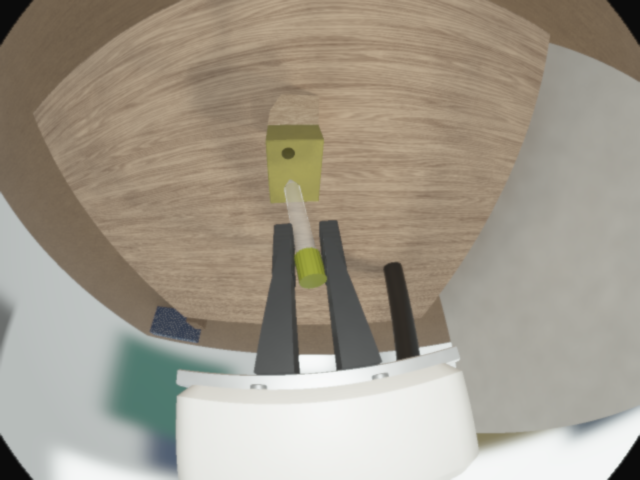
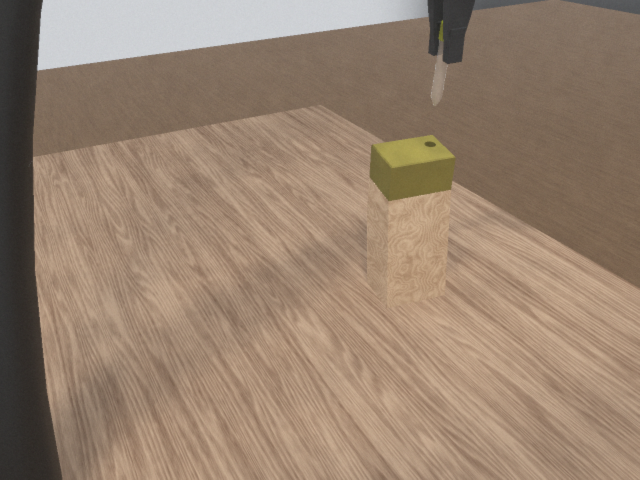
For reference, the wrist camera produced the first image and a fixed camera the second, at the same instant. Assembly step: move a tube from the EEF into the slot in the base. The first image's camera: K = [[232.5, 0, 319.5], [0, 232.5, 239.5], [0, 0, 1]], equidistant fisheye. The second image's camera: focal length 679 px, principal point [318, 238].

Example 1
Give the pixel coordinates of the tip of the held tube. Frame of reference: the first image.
[290, 181]
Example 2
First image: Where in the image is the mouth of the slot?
[288, 153]
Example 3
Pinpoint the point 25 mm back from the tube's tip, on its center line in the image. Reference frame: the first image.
[295, 204]
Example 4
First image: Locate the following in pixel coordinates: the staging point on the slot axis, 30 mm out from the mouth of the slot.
[289, 173]
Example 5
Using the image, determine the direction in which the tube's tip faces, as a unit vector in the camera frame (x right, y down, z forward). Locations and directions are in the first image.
[-0.21, -0.74, 0.64]
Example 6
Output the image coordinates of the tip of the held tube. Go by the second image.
[434, 105]
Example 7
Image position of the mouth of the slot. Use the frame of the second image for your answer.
[430, 144]
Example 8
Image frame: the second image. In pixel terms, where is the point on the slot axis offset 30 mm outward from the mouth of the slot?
[433, 114]
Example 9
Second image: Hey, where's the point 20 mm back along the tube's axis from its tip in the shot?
[438, 85]
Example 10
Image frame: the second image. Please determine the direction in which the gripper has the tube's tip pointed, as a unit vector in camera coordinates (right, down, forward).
[-0.04, 0.76, 0.64]
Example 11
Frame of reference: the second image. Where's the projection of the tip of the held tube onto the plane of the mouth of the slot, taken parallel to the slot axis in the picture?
[430, 144]
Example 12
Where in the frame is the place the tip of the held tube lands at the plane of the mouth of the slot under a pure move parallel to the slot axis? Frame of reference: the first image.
[288, 153]
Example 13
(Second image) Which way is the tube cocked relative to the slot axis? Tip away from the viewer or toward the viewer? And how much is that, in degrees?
4° away
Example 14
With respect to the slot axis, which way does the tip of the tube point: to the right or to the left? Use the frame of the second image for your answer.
Left
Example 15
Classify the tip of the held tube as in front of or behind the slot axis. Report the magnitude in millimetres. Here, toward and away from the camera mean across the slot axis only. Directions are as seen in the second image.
0 mm
